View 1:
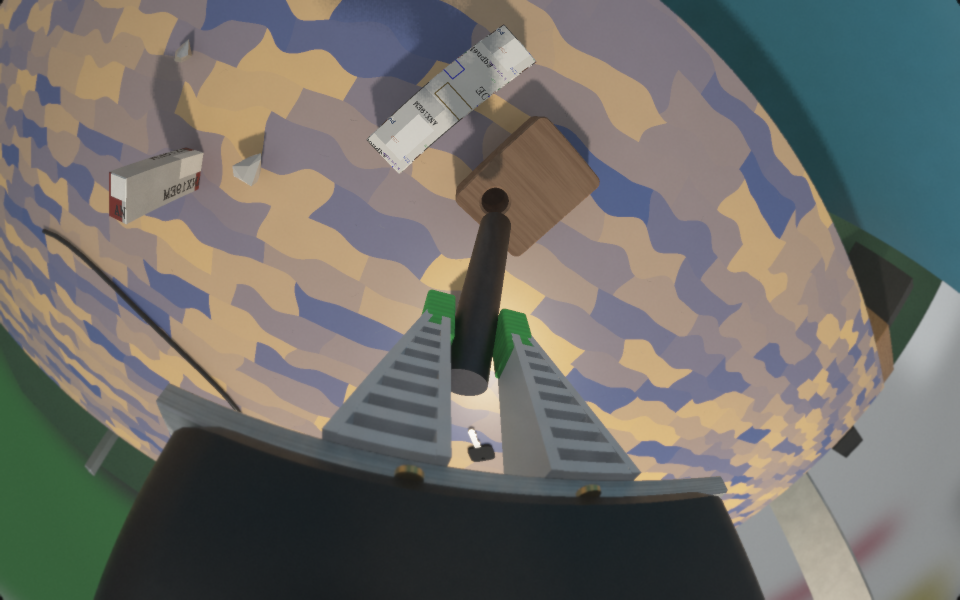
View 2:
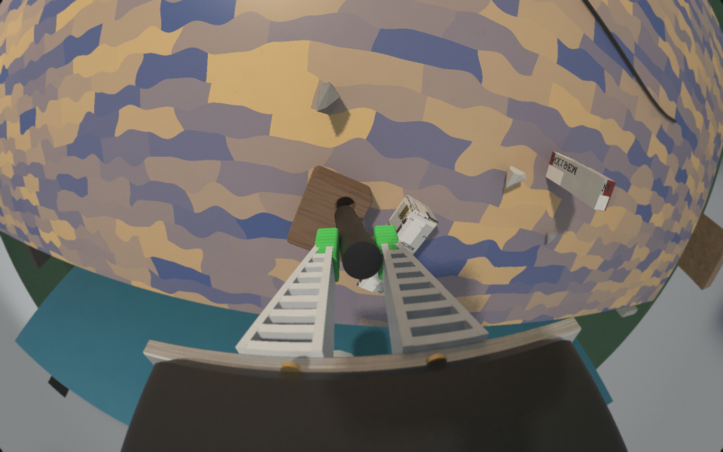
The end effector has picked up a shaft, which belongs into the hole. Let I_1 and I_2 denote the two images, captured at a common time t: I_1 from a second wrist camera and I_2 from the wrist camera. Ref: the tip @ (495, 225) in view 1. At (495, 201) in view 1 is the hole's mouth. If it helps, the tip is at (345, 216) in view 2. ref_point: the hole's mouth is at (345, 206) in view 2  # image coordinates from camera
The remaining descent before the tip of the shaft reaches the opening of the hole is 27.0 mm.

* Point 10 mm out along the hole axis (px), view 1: (496, 206)
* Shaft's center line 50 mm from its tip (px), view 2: (352, 234)
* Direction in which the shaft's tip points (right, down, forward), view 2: [-0.13, -0.22, 0.97]
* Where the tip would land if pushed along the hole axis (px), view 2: (345, 200)
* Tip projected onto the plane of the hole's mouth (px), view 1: (491, 210)
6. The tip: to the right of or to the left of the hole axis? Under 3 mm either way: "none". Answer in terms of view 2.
none
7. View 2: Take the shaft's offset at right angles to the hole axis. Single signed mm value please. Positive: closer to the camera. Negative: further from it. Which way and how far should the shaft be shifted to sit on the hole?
-5.7
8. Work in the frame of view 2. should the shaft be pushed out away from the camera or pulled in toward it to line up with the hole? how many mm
pushed out away from the camera, 5.7 mm
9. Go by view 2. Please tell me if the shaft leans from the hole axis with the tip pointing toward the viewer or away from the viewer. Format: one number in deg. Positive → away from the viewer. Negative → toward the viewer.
17
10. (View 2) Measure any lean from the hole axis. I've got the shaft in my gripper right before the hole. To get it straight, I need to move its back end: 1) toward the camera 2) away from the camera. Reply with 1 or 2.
2
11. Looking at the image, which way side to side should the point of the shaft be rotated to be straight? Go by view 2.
Right
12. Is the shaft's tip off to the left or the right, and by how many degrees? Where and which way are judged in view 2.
The left, 4°
